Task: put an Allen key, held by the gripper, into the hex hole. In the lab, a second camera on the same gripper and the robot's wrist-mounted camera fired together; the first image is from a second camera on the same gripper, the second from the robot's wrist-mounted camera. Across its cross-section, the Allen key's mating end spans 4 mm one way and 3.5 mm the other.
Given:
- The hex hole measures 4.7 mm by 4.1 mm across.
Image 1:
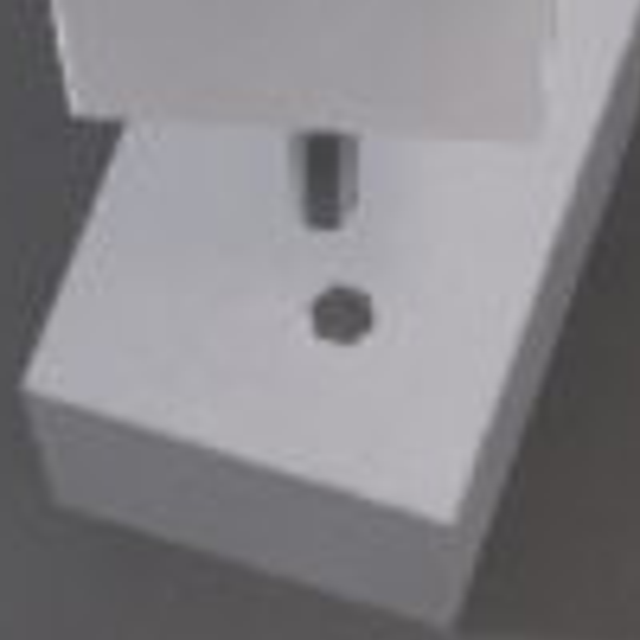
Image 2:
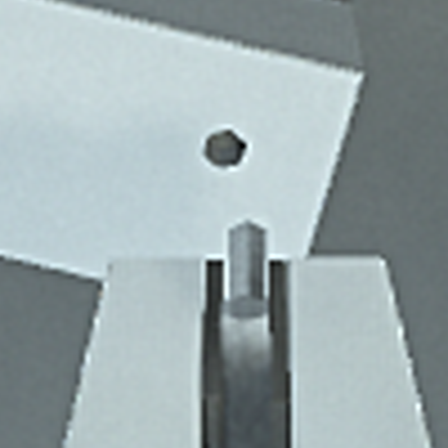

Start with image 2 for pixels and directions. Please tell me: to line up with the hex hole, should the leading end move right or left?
left
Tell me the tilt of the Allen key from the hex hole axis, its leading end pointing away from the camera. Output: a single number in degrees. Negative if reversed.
+2
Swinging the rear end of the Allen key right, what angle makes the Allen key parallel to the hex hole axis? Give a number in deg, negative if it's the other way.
+1
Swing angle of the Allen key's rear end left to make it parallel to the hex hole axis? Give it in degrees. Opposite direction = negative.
-1
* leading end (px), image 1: [323, 205]
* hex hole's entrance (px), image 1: [342, 314]
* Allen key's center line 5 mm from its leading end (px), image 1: [323, 162]
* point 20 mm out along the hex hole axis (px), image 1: [334, 165]
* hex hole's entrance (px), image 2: [224, 149]
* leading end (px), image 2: [247, 238]
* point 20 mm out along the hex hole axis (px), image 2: [227, 238]
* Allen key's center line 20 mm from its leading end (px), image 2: [248, 340]
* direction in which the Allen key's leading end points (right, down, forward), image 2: [0.11, -0.31, 0.95]
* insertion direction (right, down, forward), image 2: [0.09, -0.33, 0.94]
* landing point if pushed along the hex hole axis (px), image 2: [243, 153]
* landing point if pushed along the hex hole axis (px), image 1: [331, 341]
